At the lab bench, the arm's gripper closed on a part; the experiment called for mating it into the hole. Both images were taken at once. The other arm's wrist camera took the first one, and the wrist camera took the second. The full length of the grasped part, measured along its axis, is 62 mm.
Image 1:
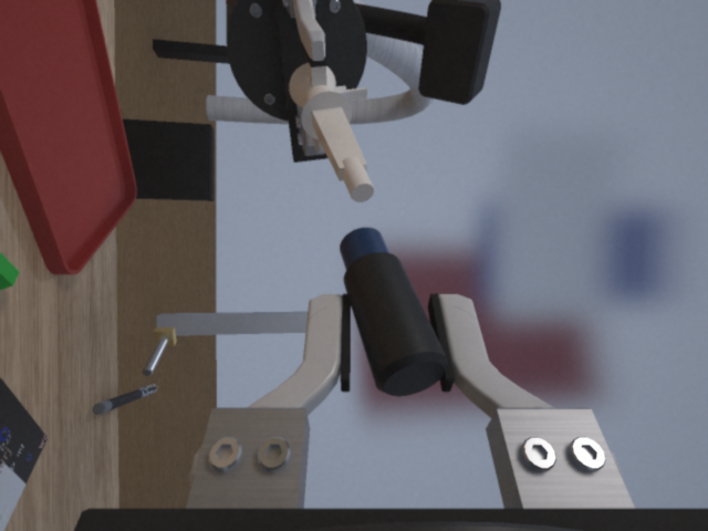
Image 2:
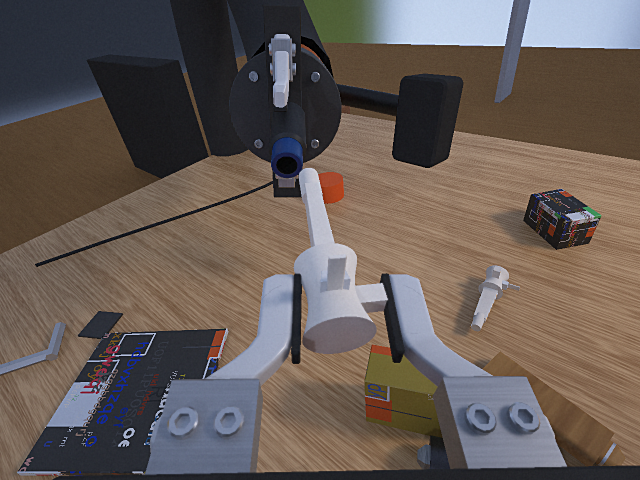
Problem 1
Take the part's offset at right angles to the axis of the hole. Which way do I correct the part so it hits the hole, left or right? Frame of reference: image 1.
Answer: left
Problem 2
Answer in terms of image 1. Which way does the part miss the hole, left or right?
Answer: right
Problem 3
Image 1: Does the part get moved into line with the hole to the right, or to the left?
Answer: left
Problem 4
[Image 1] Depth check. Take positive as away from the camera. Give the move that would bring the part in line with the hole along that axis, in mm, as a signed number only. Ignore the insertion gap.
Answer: +6.3
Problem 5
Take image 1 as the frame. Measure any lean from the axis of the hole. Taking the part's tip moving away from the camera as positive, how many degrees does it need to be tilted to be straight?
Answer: -6°
